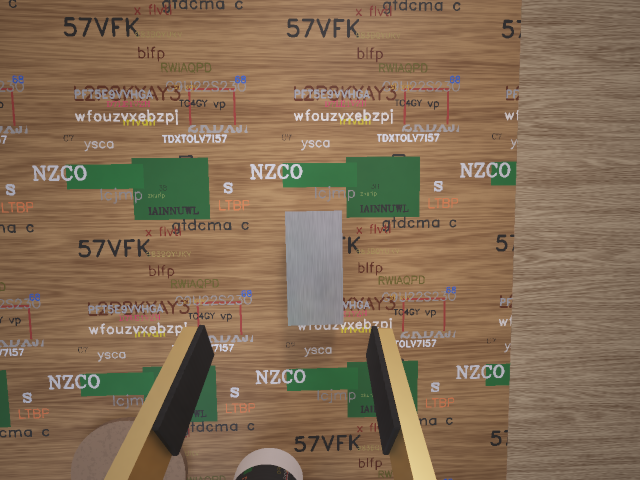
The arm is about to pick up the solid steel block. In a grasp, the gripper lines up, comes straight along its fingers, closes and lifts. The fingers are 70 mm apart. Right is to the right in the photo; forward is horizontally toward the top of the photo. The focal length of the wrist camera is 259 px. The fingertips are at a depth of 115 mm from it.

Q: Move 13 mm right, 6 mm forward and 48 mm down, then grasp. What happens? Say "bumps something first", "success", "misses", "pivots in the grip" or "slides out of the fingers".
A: misses

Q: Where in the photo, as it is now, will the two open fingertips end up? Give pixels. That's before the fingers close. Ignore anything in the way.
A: [262, 296] and [373, 297]
